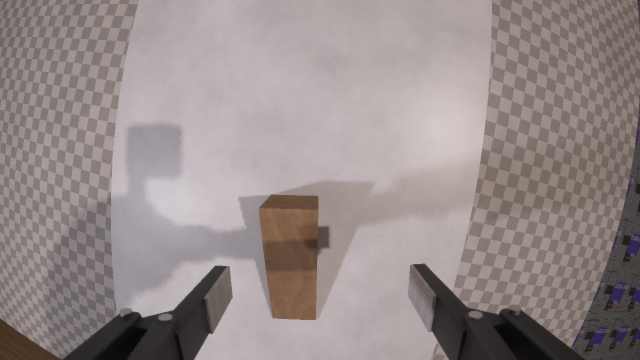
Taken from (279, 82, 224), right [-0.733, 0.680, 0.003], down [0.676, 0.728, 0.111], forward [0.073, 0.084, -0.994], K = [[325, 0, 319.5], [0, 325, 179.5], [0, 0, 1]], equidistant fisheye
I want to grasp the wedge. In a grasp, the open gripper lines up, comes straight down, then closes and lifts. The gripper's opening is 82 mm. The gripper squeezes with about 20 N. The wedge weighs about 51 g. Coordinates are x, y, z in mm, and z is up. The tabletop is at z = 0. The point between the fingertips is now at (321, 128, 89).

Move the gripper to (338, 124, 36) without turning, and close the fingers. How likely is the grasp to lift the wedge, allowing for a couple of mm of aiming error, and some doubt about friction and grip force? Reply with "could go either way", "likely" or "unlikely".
could go either way

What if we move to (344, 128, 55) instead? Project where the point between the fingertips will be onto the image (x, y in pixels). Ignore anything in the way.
(290, 283)

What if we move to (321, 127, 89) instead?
(318, 282)

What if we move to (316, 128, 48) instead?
(327, 247)

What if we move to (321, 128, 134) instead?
(320, 340)

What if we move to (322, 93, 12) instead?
(283, 199)

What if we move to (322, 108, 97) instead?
(285, 261)

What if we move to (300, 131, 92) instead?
(361, 260)

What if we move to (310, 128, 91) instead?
(338, 270)
